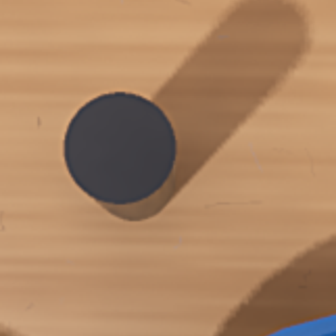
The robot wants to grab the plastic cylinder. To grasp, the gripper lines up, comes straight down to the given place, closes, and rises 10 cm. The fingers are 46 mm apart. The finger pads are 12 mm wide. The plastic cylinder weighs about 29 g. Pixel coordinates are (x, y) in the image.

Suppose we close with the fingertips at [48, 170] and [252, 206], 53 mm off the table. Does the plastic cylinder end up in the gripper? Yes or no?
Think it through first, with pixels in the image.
Way in: clear.
The fingers overlap it by 32 mm from their tips.
Width at the pads: 24 mm
Once gripped, the pads press on it head-on.
Weight: about 29 g
Center of mass: [128, 166], 5 mm horizontally from the middle of where it's gripped
The pads can hold that.
Answer: Yes
